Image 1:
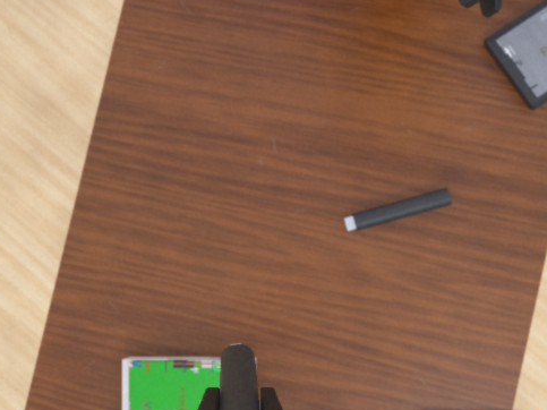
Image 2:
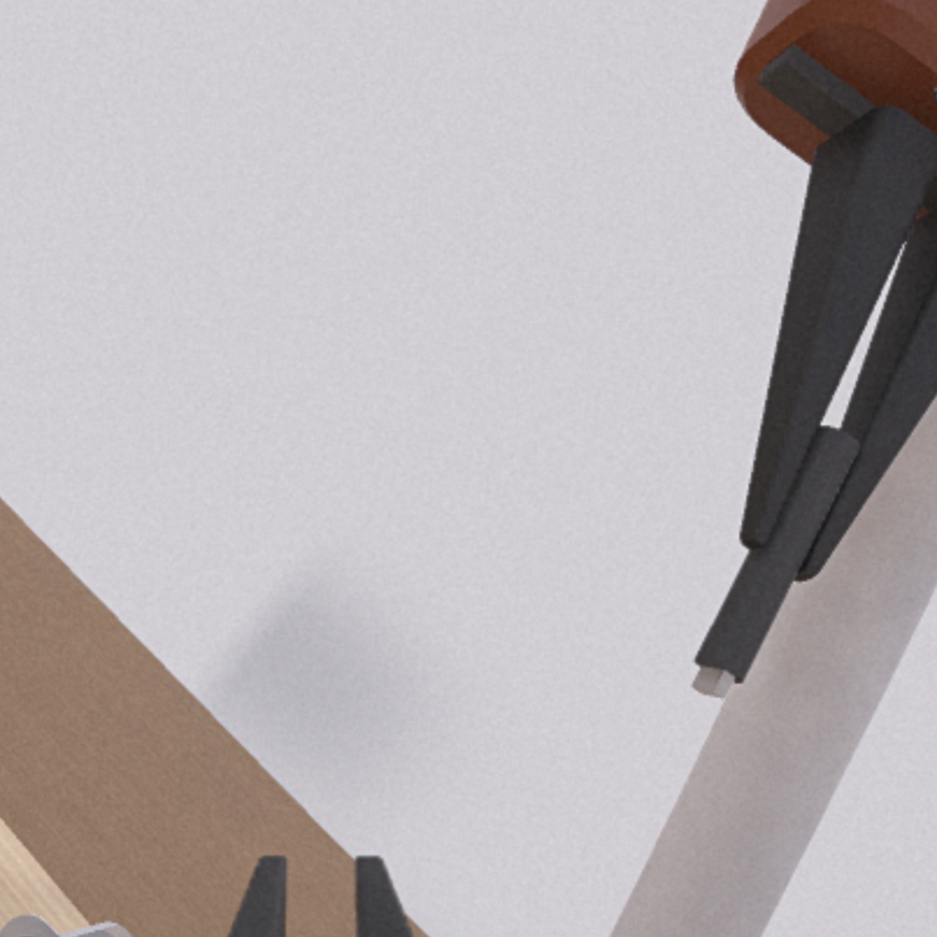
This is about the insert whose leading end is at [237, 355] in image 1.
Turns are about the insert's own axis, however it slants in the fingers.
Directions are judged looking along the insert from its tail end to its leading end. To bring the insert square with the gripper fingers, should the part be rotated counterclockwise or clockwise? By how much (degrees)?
clockwise, 9 deg
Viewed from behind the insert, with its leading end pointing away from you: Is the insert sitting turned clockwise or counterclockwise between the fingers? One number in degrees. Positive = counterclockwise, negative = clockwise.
9
